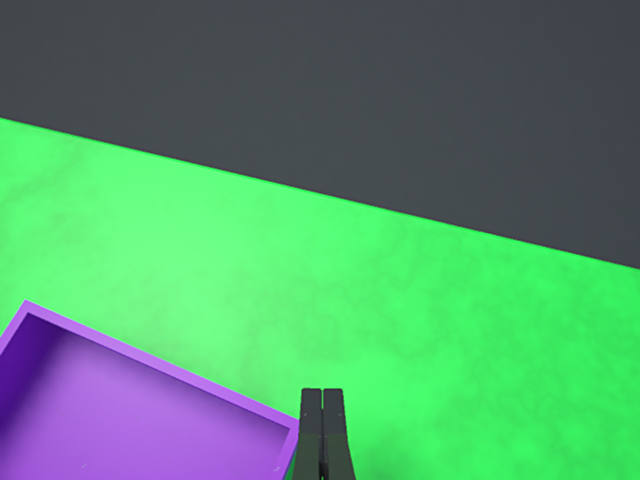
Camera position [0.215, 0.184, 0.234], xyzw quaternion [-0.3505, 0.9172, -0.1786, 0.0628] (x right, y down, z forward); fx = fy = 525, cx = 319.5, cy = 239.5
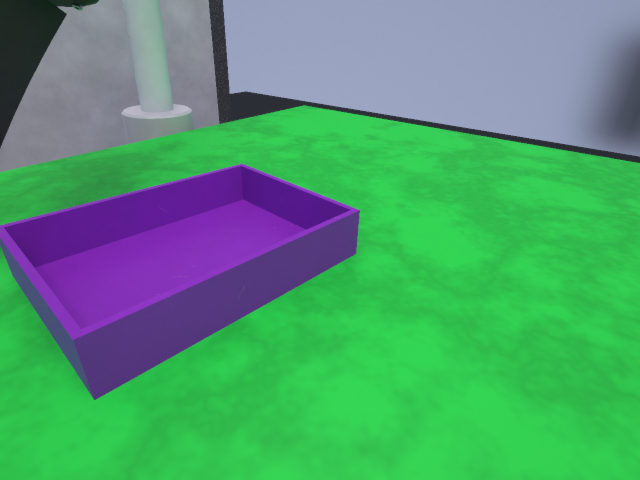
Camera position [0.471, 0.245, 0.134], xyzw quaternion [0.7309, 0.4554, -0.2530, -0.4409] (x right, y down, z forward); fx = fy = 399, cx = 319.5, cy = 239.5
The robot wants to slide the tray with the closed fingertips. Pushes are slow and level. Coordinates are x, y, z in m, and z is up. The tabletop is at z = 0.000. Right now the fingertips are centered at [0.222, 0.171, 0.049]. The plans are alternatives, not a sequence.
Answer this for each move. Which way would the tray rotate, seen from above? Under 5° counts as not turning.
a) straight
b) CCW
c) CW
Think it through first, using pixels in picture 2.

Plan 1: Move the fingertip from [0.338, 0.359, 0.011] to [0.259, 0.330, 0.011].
Center of mass: [194, 250]
Path: [390, 290] to [281, 235]
Looking along the push, its line passes 0.049 m right of the center of mass.
Pushing on the right turns it counterclockwise.
Answer: b

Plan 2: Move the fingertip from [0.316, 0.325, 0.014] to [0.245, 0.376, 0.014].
Center of mass: [194, 250]
Path: [313, 279] to [333, 211]
Looking along the push, its line passes 0.076 m right of the center of mass.
Pushing on the right turns it counterclockwise.
Answer: b

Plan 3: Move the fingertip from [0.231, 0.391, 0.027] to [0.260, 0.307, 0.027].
Center of mass: [194, 250]
Path: [342, 184] to [246, 220]
Looking along the push, its line passes 0.017 m left of the center of mass.
Pushing on the left turns it clockwise.
Answer: c
